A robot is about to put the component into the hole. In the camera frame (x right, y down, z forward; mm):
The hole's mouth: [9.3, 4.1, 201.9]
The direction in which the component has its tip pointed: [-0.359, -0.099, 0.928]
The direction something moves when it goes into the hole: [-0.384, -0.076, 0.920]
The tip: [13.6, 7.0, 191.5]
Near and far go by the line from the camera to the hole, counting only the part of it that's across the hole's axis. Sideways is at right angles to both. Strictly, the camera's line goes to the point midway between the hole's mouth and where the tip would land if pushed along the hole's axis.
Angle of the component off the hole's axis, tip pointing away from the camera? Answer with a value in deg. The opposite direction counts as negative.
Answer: 1

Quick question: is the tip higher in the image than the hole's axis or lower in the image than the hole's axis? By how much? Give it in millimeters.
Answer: 2 mm lower

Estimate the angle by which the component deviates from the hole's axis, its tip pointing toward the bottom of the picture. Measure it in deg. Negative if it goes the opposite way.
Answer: -2
